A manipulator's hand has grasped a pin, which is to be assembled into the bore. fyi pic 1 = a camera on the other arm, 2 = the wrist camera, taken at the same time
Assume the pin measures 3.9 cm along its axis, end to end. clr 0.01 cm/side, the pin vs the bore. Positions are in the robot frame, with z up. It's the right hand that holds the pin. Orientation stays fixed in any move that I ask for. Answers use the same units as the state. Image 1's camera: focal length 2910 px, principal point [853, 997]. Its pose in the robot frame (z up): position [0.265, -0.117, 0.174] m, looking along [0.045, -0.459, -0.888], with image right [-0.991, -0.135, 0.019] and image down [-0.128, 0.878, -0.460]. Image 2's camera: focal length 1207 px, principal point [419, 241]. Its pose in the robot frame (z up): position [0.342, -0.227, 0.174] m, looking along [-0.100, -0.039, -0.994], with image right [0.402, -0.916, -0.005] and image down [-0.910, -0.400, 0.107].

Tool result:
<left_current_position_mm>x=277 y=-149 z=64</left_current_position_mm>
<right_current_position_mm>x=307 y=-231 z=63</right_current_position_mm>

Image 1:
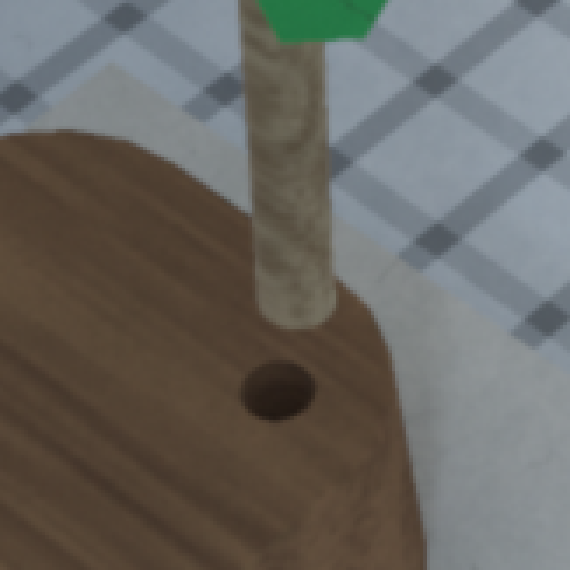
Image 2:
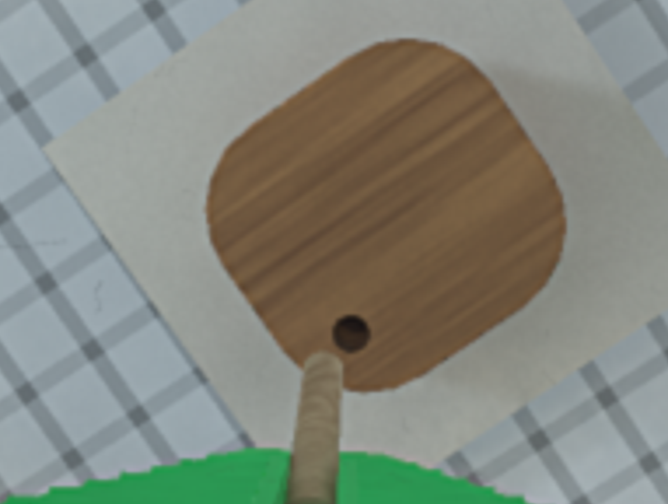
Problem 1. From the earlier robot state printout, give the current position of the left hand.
x=277 y=-149 z=64

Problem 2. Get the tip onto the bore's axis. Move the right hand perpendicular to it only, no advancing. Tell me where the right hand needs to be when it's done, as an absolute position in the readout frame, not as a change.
x=310 y=-232 z=63
